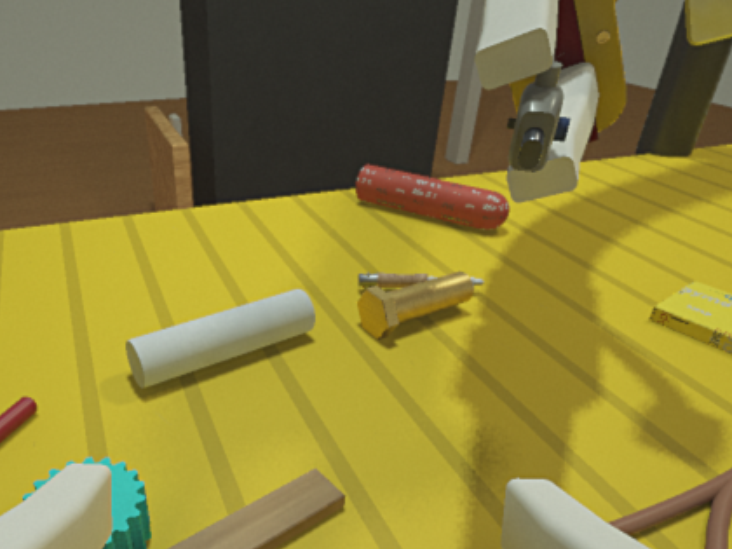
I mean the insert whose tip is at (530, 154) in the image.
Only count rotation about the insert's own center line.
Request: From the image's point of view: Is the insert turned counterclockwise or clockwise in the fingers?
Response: clockwise

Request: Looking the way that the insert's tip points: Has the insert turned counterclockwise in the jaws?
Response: yes
